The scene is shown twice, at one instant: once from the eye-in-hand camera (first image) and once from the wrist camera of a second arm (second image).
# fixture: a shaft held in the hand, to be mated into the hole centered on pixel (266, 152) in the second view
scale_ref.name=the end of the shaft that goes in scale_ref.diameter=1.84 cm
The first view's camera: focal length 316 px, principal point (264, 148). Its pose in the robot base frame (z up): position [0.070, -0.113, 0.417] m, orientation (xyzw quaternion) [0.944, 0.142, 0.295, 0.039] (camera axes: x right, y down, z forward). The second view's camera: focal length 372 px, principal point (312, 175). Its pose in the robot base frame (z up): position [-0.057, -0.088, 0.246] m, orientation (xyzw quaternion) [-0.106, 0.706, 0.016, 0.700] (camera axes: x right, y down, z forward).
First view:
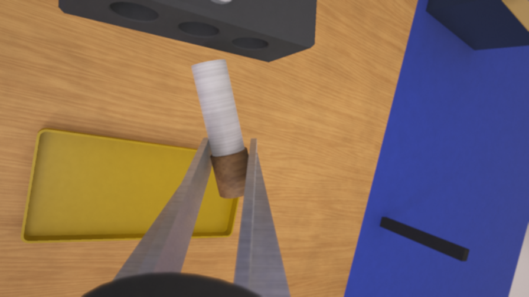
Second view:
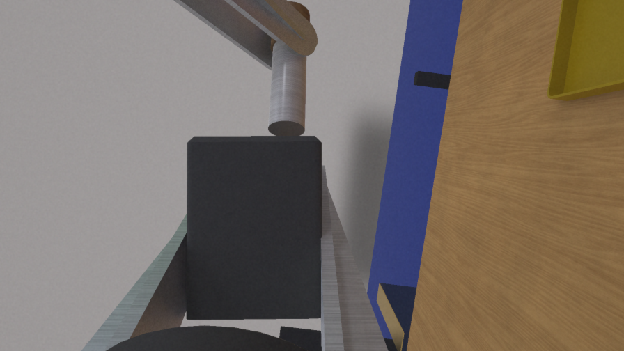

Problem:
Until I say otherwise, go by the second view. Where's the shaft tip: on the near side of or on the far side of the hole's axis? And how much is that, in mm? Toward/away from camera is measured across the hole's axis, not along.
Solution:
far side, 9.1 mm

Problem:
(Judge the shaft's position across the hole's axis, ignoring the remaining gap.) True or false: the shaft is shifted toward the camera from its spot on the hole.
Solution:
False

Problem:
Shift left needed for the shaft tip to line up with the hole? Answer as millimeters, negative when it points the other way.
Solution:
9.9

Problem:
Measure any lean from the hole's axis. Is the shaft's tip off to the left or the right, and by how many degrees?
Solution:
The left, 3°

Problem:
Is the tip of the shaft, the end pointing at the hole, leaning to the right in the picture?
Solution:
No

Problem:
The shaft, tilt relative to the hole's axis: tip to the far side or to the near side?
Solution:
near side

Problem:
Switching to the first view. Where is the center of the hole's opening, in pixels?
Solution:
(198, 30)

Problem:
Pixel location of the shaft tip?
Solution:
(208, 63)

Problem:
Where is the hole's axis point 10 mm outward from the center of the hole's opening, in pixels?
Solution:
(197, 50)

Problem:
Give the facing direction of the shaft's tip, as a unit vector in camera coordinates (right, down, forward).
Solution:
[-0.20, -0.96, -0.20]

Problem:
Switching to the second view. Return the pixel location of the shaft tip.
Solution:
(286, 129)

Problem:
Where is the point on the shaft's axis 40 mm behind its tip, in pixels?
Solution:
(289, 62)

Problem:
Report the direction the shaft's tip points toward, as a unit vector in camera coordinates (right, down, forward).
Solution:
[-0.01, 0.94, -0.34]

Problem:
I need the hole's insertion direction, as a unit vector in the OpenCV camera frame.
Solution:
[0.01, 1.00, -0.03]

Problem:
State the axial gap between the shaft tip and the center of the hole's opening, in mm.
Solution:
12.2 mm

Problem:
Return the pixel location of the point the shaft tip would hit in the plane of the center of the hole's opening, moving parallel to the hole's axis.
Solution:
(286, 153)

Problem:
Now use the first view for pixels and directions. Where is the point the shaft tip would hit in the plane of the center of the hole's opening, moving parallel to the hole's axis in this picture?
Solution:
(209, 39)
